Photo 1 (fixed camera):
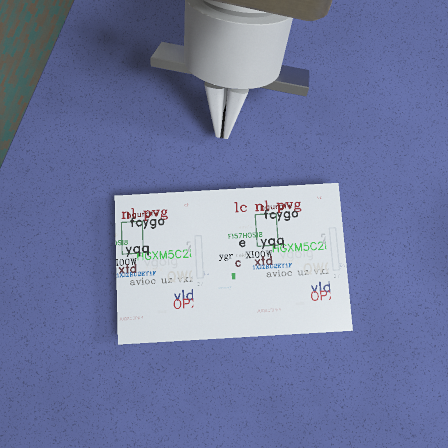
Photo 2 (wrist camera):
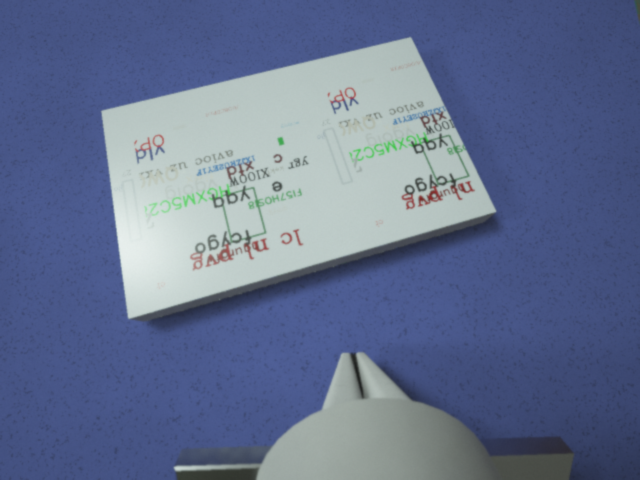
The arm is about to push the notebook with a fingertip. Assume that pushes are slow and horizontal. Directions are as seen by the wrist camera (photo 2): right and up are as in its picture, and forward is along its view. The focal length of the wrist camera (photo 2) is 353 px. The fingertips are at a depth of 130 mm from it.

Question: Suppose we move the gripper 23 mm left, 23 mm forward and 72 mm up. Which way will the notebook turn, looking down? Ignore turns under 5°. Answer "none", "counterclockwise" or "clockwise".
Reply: none

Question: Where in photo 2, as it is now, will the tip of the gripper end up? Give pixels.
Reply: (295, 186)

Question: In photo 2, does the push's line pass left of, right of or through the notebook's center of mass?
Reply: Through it
